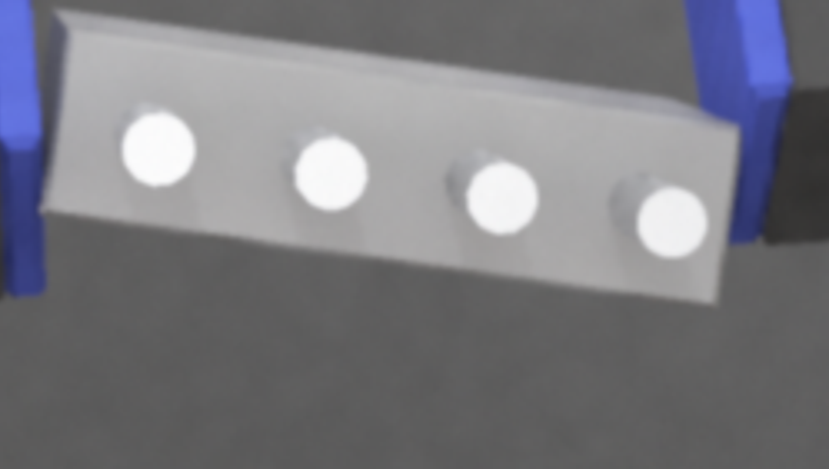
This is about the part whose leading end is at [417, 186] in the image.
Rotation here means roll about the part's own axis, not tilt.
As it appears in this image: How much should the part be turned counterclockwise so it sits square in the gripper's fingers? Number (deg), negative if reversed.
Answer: +12.2

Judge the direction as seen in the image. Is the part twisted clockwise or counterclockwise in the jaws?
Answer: Clockwise

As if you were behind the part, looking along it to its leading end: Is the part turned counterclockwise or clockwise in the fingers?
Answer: Counterclockwise

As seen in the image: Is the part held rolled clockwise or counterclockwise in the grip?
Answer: Clockwise
